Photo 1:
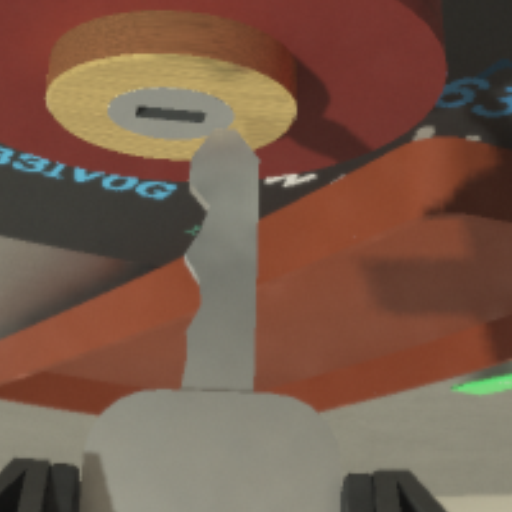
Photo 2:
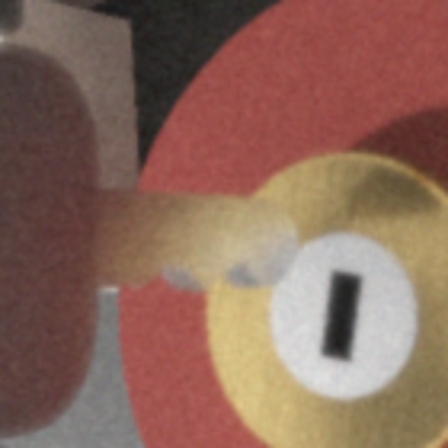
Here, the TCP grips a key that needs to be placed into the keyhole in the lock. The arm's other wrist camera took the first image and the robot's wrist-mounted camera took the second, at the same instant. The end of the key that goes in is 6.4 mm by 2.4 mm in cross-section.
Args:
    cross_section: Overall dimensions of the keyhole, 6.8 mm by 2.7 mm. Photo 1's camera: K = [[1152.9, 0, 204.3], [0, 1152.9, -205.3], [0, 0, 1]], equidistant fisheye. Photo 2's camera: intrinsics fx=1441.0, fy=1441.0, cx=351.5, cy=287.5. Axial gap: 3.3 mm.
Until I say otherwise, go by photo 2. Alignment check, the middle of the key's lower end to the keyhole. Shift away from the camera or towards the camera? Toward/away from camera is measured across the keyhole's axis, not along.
towards
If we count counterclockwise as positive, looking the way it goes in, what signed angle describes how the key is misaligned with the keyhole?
8°
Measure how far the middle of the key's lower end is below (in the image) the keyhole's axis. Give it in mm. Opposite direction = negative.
-6
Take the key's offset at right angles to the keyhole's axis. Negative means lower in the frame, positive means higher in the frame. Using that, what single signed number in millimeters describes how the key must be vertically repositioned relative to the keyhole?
-6 mm
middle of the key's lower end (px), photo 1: (224, 133)
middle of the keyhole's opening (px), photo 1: (170, 114)
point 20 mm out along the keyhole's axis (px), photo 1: (159, 311)
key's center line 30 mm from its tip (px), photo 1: (212, 450)
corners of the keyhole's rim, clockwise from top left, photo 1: (137, 105), (206, 111), (203, 122), (135, 116)
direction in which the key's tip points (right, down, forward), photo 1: [0.04, -0.76, 0.65]
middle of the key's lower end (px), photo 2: (283, 244)
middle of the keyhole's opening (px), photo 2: (341, 316)
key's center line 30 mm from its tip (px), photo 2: (19, 241)
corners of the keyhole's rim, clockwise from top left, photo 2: (331, 269), (363, 274), (351, 363), (319, 356)
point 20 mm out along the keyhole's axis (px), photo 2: (199, 327)
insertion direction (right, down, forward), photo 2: [0.44, -0.02, 0.90]
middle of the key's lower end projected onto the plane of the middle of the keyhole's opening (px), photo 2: (304, 244)
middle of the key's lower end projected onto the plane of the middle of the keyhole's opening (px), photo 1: (225, 102)
